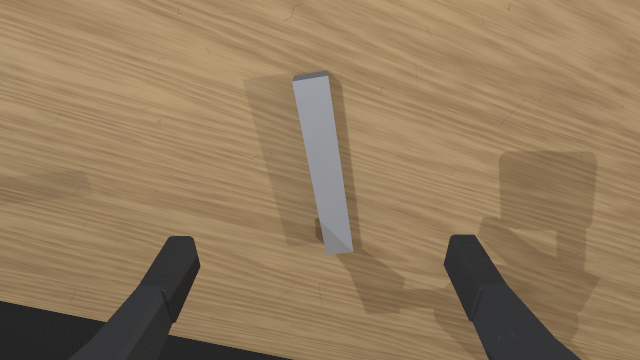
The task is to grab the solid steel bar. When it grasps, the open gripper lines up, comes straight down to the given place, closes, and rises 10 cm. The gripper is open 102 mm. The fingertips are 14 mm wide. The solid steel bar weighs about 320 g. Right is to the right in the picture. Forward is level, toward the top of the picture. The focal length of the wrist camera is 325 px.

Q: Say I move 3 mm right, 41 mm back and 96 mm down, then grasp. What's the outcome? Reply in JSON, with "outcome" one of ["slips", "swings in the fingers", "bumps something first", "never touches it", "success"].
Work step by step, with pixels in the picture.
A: Open fingertips: [255, 204] and [395, 203]
Their height above the table: 4 mm
Way in: clear.
The fingers overlap it by 11 mm from their tips.
Width at the pads: 21 mm
Once gripped, the pads press on it head-on.
Weight: about 320 g
Center of mass: [326, 173], 27 mm horizontally from the middle of where it's gripped
The pads can hold that.
Answer: {"outcome": "success"}

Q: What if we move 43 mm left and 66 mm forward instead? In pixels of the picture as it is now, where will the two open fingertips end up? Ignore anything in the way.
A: [18, 90] and [347, 87]

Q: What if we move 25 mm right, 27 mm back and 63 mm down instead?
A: [279, 215] and [443, 214]
